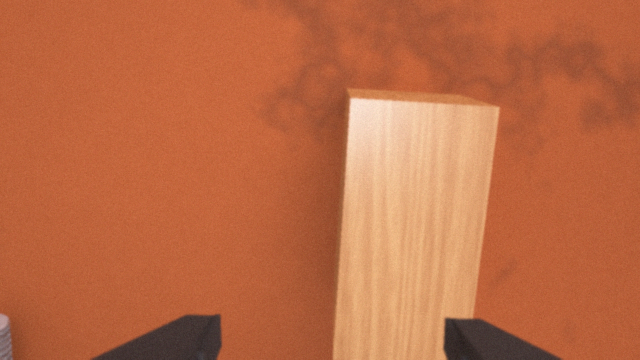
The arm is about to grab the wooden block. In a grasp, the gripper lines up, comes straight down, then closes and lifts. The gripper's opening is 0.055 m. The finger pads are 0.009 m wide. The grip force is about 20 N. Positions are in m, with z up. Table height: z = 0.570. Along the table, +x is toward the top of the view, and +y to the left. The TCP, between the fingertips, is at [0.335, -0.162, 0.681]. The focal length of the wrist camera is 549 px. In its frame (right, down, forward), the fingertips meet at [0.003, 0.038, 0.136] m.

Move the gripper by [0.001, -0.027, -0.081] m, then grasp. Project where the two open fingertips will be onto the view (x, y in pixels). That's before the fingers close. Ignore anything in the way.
[332, 226] and [474, 228]

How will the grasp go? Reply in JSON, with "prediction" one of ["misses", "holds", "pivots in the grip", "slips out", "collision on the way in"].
{"prediction": "holds"}

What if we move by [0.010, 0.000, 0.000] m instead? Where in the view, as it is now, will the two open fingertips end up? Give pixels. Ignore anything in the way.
[219, 291] and [445, 294]

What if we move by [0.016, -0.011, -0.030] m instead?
[277, 229] and [464, 231]

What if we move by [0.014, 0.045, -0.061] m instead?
[129, 208] and [284, 210]

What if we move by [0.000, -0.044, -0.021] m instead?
[389, 295] and [584, 298]
